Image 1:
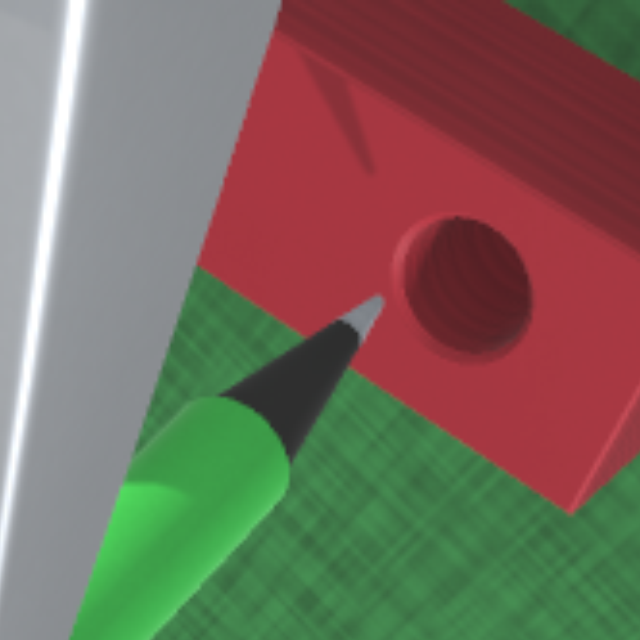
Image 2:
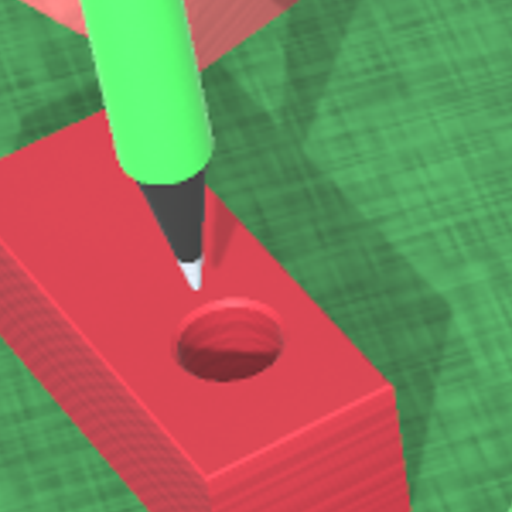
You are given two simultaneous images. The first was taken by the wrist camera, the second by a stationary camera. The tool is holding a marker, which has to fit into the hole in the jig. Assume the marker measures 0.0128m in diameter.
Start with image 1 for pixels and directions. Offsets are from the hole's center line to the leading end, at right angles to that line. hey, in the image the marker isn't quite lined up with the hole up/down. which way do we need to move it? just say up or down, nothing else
down
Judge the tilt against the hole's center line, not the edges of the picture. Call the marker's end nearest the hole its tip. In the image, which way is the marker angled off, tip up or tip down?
Tip up
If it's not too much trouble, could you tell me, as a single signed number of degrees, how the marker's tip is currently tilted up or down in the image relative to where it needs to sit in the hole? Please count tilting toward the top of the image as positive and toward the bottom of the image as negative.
+6°
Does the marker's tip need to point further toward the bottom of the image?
Yes
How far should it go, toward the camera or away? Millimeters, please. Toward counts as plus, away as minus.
+3.2 mm
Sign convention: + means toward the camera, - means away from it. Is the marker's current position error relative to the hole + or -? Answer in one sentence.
The error is -.
